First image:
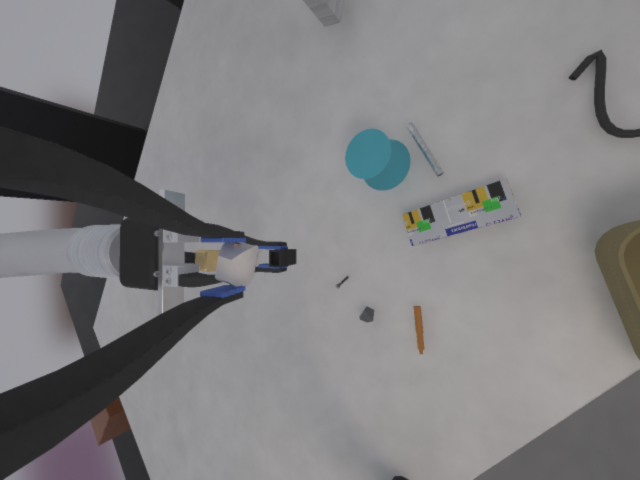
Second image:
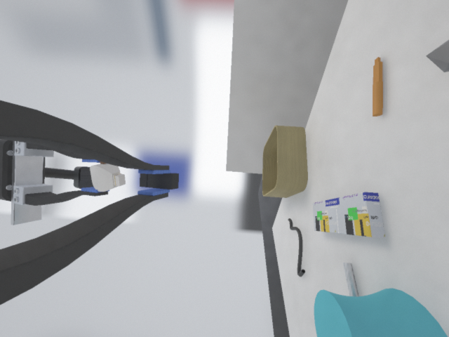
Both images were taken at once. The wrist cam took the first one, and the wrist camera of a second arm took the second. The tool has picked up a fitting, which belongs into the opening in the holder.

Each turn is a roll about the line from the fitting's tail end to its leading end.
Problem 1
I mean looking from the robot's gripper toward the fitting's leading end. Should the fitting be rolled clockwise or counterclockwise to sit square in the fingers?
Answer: counterclockwise
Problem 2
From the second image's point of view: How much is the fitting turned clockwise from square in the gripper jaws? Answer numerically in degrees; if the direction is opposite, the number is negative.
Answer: -14.8
